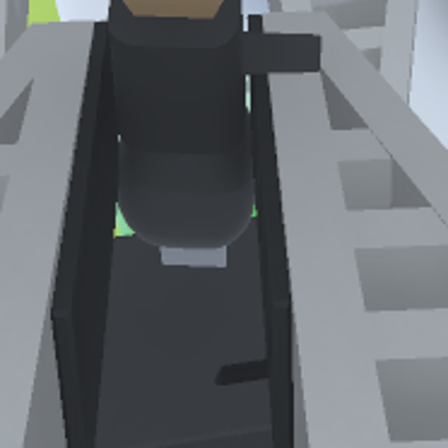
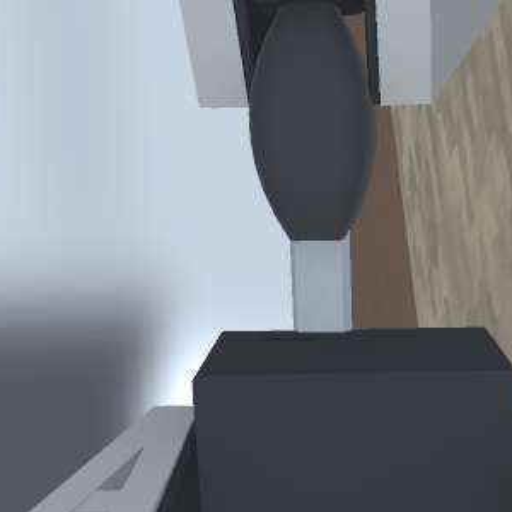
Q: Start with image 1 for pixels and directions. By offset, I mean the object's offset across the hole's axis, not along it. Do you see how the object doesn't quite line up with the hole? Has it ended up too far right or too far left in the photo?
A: It's ended up too far left.
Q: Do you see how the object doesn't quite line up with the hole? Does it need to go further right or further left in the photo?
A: It needs to go further right.
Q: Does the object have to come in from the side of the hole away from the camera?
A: Yes
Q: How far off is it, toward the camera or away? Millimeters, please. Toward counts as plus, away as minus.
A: -9.8 mm
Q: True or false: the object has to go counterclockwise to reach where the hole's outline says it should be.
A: True.
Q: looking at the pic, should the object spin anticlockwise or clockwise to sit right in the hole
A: anticlockwise
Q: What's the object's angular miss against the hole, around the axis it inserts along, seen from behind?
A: 12 degrees clockwise
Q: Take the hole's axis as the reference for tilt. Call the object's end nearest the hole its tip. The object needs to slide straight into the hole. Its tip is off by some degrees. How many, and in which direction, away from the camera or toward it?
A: 4 degrees, away from the camera.
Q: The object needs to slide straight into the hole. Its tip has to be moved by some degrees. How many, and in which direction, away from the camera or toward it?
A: 4 degrees, toward the camera.
